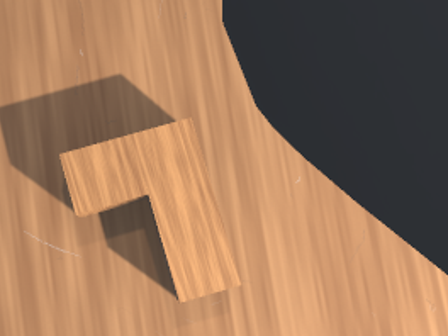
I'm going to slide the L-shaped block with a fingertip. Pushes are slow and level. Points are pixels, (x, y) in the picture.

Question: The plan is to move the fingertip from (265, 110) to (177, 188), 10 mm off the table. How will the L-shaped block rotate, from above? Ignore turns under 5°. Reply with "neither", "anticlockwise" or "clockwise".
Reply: neither
